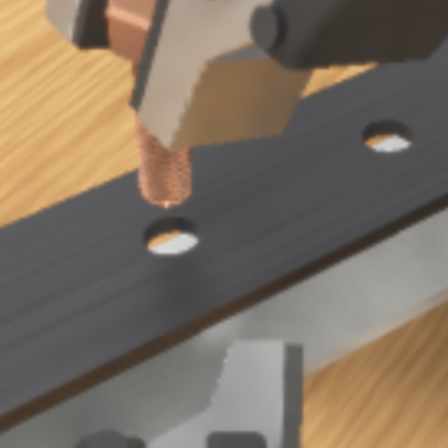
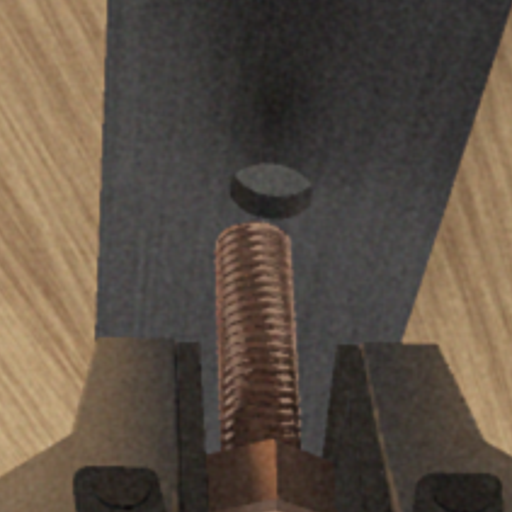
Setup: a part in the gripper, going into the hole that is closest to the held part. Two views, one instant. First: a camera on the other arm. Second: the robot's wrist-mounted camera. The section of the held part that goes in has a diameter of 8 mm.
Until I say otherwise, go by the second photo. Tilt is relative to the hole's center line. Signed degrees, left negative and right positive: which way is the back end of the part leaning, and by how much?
+9°
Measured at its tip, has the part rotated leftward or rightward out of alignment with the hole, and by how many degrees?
Leftward, 9°
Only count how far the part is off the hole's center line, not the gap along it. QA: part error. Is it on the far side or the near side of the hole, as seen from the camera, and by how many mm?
Near side, 0.9 mm
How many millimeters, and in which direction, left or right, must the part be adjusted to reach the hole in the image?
1.1 mm, right
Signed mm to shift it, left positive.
-1.1 mm
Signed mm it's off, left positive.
1.1 mm
